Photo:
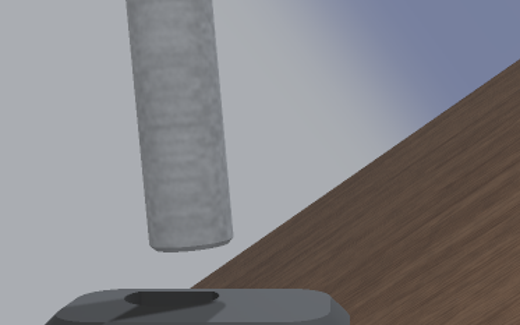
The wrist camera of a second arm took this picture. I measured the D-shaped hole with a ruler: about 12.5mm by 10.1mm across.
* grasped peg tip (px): (192, 245)
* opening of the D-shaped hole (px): (172, 296)
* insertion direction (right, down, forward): [0.00, 1.00, 0.06]
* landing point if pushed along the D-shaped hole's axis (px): (192, 296)
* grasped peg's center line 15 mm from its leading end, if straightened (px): (191, 132)
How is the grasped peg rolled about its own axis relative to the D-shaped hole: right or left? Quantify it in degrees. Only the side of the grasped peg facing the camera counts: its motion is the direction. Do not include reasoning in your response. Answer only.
0°
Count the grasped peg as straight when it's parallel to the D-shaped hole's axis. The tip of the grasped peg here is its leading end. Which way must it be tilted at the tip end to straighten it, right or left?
left
